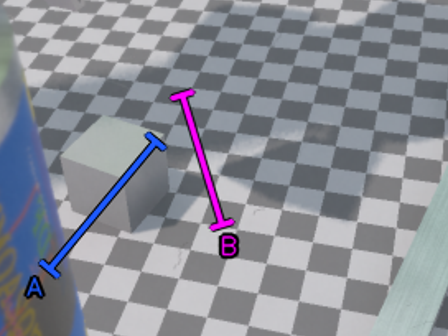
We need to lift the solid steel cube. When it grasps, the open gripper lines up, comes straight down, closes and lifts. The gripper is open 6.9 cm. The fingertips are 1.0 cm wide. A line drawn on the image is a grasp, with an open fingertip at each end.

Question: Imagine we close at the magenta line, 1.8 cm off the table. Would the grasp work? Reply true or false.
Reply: false
